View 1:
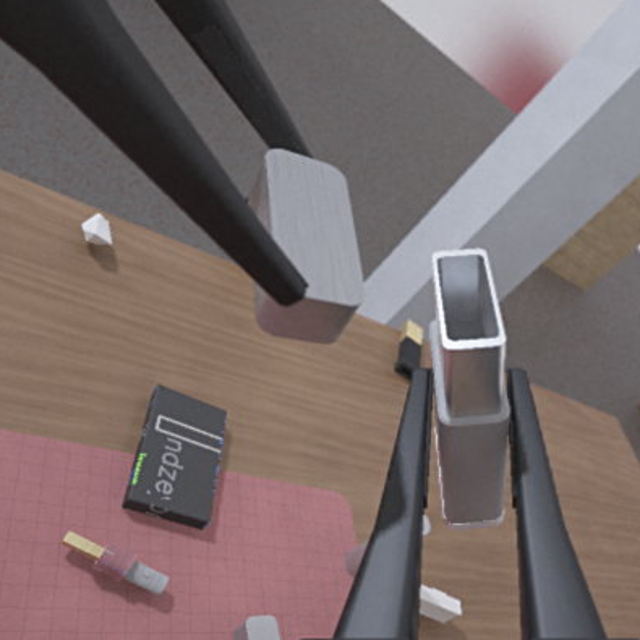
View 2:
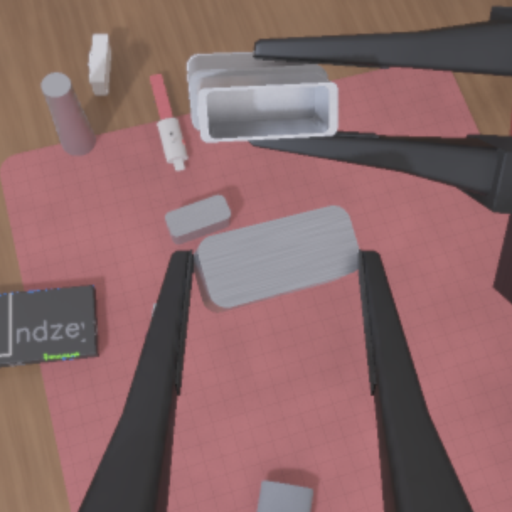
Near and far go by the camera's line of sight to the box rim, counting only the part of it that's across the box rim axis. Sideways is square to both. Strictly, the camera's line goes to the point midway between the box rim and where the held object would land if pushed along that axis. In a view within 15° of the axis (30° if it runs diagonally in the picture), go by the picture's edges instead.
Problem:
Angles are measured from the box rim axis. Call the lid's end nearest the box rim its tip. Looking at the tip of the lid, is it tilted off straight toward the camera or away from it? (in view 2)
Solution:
Away

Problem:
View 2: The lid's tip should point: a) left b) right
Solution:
b

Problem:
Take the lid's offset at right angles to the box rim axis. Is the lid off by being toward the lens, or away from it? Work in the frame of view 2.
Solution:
Away from the lens, 31 mm.

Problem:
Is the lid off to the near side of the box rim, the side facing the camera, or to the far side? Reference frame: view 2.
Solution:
far

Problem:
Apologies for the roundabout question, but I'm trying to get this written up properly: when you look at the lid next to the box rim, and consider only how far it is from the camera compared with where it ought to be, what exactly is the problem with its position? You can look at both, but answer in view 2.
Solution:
It's too far from the camera

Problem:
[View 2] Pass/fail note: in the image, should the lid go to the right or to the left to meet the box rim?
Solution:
To the right

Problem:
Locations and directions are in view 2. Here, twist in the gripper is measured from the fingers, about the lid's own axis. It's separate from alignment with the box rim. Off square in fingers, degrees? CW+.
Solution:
-17°

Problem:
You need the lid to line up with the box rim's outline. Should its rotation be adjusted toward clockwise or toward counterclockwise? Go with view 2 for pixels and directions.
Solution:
It should be adjusted toward clockwise.

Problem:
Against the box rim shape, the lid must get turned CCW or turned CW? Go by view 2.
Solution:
CW

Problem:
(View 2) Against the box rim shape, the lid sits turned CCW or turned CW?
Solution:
CCW
